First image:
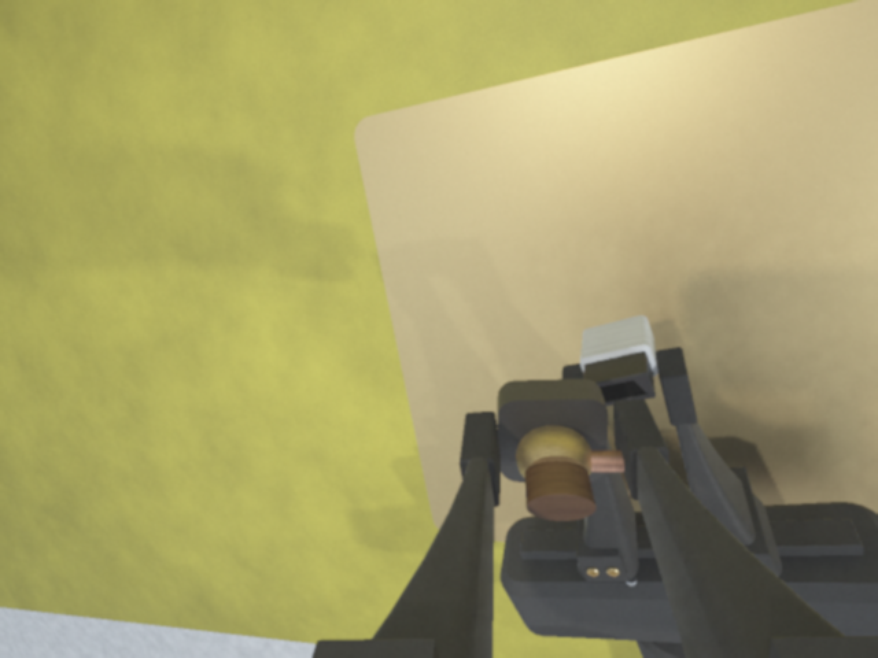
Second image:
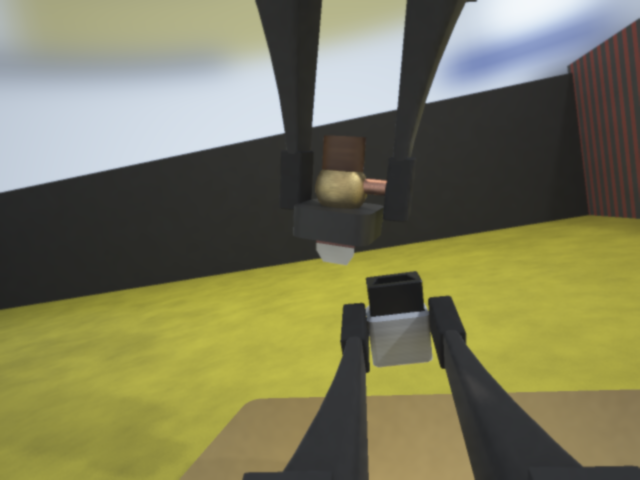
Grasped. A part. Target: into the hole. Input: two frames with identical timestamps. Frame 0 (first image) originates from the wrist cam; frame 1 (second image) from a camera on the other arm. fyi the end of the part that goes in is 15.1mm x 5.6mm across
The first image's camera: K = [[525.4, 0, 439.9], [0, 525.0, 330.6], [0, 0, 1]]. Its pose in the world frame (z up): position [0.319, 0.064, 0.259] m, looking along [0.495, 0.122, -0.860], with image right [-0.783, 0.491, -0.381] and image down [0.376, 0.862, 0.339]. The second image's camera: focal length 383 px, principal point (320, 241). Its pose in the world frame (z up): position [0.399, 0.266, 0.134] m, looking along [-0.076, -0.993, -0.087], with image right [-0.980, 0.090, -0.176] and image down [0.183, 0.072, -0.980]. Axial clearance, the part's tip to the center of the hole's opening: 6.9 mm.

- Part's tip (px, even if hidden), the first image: (546, 400)
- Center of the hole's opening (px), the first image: (618, 392)
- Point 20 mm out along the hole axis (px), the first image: (619, 435)
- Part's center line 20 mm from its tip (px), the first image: (551, 437)
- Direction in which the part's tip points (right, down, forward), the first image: [0.11, -0.40, 0.91]
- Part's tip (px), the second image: (336, 262)
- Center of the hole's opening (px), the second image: (392, 278)
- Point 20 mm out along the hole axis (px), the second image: (387, 227)
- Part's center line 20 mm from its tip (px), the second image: (339, 211)
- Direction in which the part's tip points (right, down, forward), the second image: [-0.05, 0.97, 0.25]
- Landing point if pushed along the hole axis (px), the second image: (338, 278)
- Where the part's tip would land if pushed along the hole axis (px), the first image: (548, 387)

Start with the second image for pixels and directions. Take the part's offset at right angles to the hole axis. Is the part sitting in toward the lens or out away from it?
out

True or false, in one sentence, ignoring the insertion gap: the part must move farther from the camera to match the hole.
False, it must not move farther from the camera.

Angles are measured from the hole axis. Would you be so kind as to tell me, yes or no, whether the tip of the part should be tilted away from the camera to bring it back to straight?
Yes

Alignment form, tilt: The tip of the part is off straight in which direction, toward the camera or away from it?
The tip is off straight by 4° toward the camera.

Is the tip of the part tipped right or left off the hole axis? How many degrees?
Left, 12 deg

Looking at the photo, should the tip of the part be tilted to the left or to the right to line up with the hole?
To the right.

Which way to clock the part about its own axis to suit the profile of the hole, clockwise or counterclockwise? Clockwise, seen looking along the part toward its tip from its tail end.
Counterclockwise

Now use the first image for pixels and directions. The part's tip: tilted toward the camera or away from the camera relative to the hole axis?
Away

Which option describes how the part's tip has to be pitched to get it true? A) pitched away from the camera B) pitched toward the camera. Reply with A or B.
B
